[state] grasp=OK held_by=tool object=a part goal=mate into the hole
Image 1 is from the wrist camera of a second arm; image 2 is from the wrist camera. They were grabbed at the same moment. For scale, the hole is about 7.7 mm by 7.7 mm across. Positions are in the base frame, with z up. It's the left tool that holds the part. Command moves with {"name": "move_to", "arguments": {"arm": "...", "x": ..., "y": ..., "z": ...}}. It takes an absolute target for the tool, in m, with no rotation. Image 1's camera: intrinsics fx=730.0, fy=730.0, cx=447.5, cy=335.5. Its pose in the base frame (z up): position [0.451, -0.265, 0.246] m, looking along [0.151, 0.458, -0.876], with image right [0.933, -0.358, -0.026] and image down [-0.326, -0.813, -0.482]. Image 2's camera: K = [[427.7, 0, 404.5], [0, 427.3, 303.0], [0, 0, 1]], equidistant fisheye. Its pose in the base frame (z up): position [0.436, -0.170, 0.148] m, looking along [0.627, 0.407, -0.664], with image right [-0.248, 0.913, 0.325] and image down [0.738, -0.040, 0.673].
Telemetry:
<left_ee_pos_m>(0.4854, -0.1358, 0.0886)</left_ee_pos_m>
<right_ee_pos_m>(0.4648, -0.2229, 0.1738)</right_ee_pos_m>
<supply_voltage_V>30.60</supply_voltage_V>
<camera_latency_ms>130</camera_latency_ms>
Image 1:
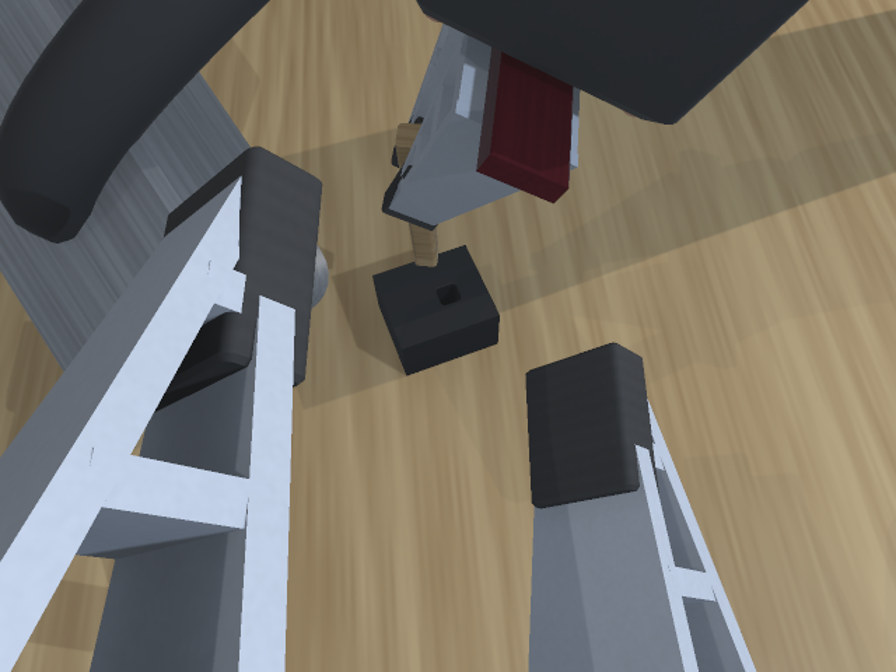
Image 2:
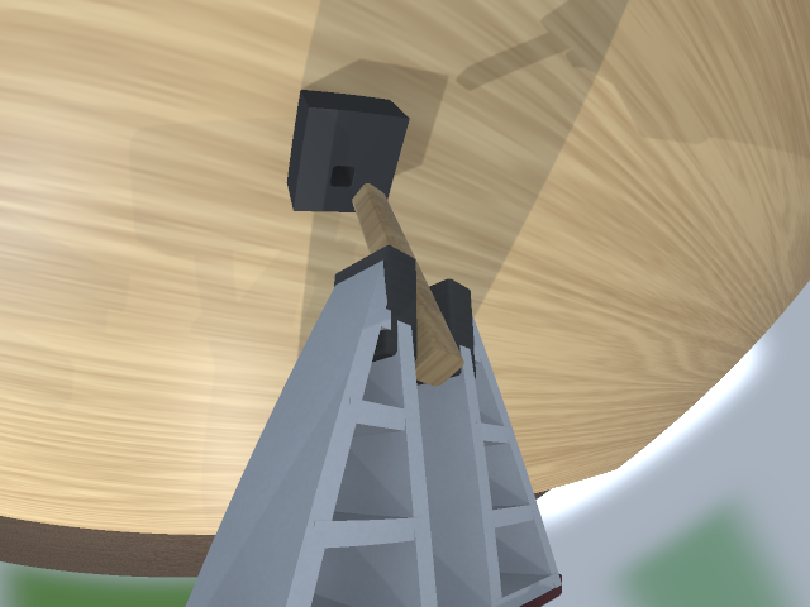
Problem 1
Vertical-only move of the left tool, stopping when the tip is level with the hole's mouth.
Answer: {"name": "move_to", "arguments": {"arm": "left", "x": 0.4854, "y": -0.1358, "z": 0.0616}}
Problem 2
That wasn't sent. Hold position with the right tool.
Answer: {"name": "move_to", "arguments": {"arm": "right", "x": 0.4648, "y": -0.2229, "z": 0.1738}}
